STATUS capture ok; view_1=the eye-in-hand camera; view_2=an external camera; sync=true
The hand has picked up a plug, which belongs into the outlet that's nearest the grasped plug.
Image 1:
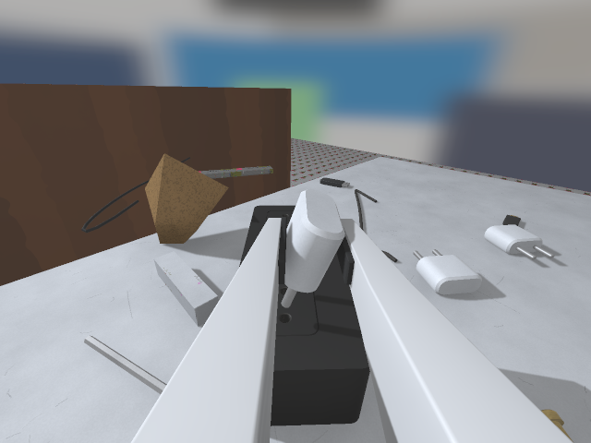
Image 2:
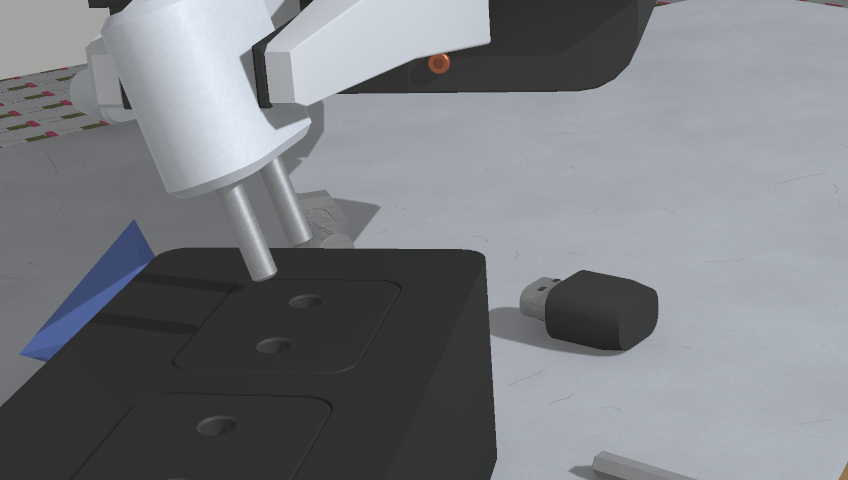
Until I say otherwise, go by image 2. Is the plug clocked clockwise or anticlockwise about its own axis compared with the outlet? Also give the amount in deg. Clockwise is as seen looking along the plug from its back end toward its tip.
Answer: 1° clockwise
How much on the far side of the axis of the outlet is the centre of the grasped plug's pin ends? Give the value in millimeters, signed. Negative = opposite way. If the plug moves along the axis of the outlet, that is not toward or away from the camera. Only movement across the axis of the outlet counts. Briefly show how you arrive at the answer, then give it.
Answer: Image 2: tip at [284, 260], outlet at [291, 322]
Image 1: tip at [286, 289], outlet at [285, 303]
Let g be the gap along the axis, d the offset away from image 2's camera, and s the offset to the right in image 2
s ≈ 0.0 mm
In image 2 it looks 10.6 mm out along the axis: 0.92 g + 0.38 d = 10.6
In image 1 it looks 6.5 mm out along the axis: 0.71 g - 0.67 d - 0.23 s = 6.5
Solving: g = 10.8 mm, d = 1.7 mm
Answer: 1.7
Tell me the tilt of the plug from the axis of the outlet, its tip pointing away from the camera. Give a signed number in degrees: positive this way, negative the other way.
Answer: -10
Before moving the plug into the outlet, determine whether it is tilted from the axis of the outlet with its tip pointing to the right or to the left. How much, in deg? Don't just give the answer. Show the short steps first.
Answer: Tip at [284, 260]
30 mm back along its center line: [217, 95]
If it were straight, that would be at [266, 88]
The difference has a component of 49.4 px to the left
At about 6.12 px/mm, that's 49.4 / 6.12 = 8.1 mm
Its back end leans asin(8.1 / 30) = 16° that way, so its tip points to the right
Answer: 16° right
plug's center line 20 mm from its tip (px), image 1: [299, 259]
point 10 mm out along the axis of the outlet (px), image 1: [285, 288]
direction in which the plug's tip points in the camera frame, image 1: [-0.33, 0.82, 0.48]
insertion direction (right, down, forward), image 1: [-0.02, 0.89, 0.46]
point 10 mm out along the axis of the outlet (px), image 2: [285, 268]
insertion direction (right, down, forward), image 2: [0.07, 0.94, 0.34]
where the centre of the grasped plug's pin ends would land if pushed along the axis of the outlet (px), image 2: [291, 318]
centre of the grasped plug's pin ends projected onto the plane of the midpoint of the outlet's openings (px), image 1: [286, 305]
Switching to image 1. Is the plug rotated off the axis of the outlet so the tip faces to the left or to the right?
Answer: left
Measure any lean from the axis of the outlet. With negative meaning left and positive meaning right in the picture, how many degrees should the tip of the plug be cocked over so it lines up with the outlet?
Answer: 18°
